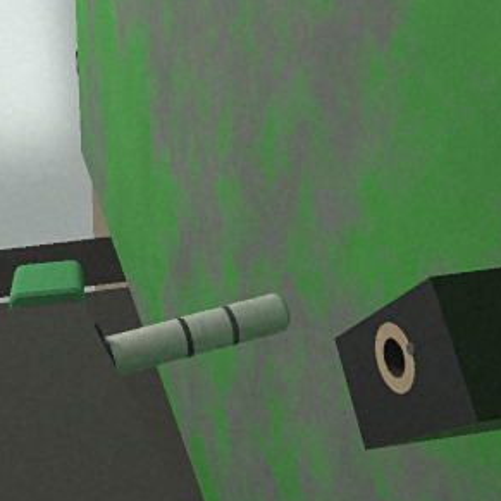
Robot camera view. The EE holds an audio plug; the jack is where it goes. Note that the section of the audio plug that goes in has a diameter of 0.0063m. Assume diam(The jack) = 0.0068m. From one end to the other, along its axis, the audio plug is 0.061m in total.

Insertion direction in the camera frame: [0.99, -0.12, 0.08]
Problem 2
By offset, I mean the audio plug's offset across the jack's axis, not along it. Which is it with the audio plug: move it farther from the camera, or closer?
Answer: Move it farther from the camera, 5.1 mm.
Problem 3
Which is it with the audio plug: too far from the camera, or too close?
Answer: Too close to the camera, 5.1 mm.
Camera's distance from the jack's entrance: 13.6 cm
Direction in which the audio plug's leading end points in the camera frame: [0.96, -0.24, 0.11]
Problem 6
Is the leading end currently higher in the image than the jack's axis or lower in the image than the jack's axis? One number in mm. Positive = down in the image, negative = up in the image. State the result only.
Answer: -9.9
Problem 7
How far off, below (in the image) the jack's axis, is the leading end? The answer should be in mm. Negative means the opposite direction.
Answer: -9.9
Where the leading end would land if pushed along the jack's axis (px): (398, 295)
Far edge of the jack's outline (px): (384, 358)
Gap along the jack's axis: 19.3 mm
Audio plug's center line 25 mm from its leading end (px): (135, 350)
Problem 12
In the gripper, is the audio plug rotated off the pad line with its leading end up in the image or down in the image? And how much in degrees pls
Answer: Up, 6°
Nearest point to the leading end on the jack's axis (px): (283, 373)
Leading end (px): (283, 311)
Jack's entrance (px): (394, 357)
